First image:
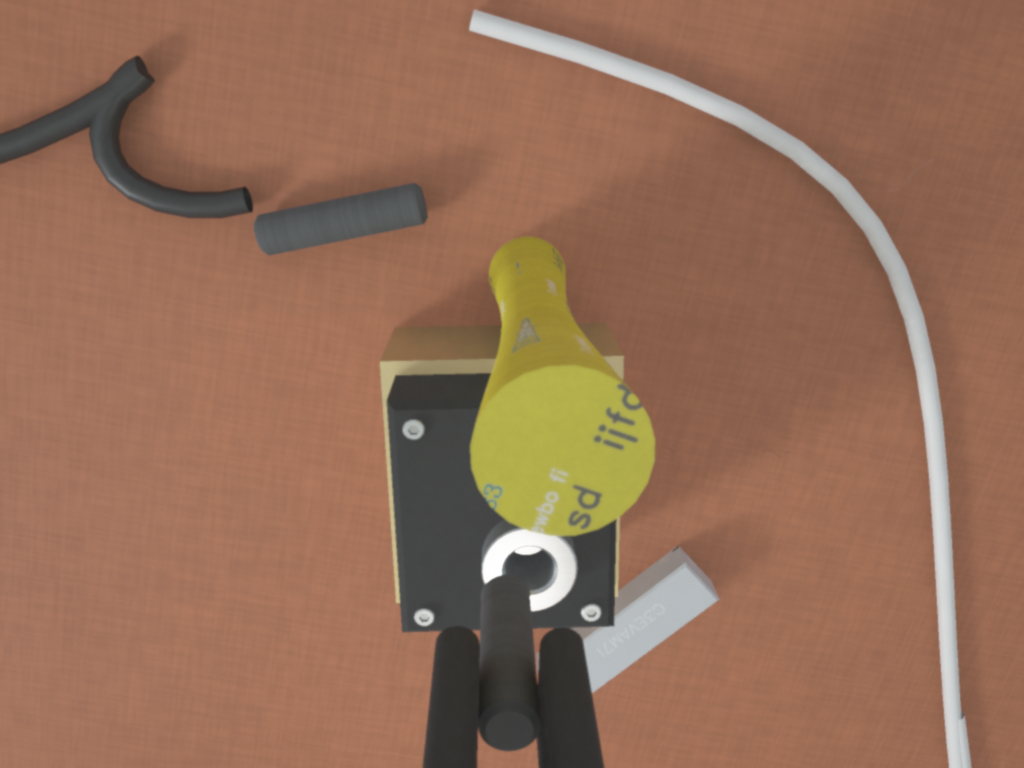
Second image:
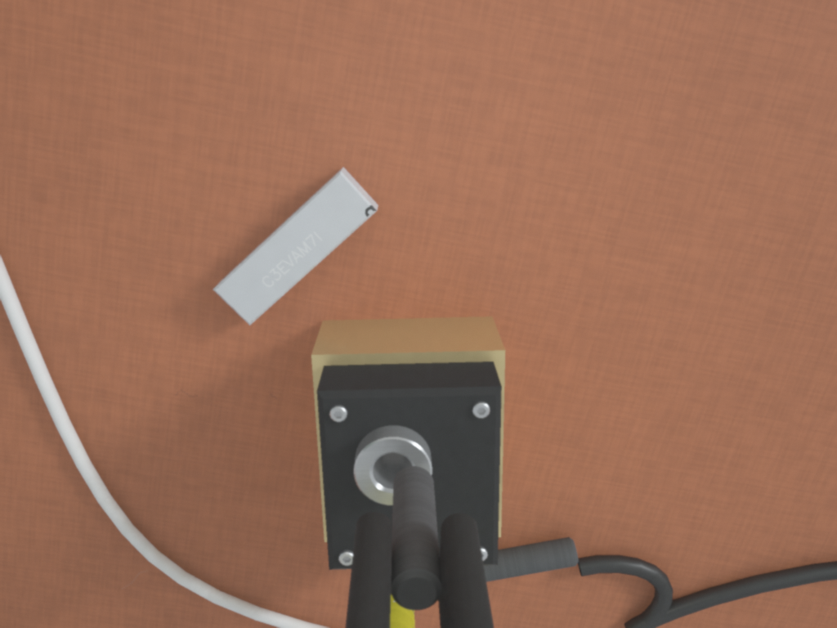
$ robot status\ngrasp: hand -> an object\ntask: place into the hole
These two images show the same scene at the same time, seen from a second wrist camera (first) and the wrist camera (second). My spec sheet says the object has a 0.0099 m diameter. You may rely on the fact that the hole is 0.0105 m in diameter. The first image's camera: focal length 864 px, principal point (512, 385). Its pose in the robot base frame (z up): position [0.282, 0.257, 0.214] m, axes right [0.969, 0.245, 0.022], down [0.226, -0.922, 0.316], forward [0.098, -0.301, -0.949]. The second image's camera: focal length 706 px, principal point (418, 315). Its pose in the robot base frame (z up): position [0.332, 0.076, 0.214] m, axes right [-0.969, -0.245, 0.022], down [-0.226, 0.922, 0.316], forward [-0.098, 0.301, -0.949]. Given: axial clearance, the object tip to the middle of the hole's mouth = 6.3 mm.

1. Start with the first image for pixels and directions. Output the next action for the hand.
Move the object 5.2 mm right and 1.0 mm closer to the camera. Then push it straight in.
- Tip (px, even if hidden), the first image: (505, 592)
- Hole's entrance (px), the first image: (529, 570)
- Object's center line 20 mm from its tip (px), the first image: (507, 653)
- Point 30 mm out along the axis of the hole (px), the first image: (536, 659)
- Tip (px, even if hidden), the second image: (413, 481)
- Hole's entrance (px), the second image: (393, 472)
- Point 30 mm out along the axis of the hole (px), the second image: (391, 546)
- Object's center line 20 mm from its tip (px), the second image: (414, 530)
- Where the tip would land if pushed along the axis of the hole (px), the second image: (413, 468)
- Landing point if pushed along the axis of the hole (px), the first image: (505, 576)
